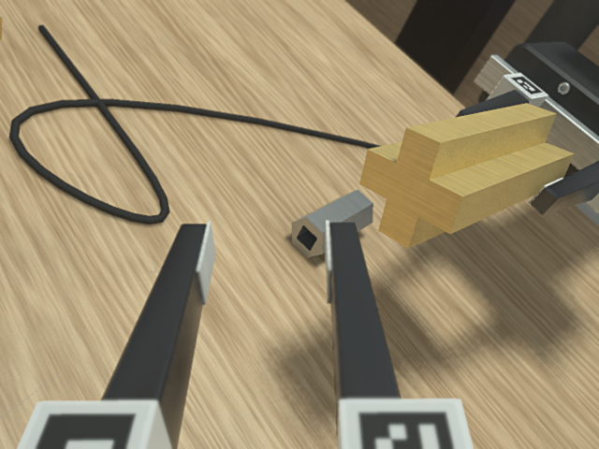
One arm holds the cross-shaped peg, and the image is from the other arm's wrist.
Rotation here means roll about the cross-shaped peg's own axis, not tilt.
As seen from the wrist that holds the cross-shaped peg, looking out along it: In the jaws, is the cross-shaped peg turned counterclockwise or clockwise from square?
Clockwise
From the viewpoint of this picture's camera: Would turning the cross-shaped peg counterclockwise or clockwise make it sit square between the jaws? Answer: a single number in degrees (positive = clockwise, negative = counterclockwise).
+19
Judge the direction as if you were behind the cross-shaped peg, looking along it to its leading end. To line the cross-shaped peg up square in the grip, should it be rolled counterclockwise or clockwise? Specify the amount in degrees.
Counterclockwise, 19°
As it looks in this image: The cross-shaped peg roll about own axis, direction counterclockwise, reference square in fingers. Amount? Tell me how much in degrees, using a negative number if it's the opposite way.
+19
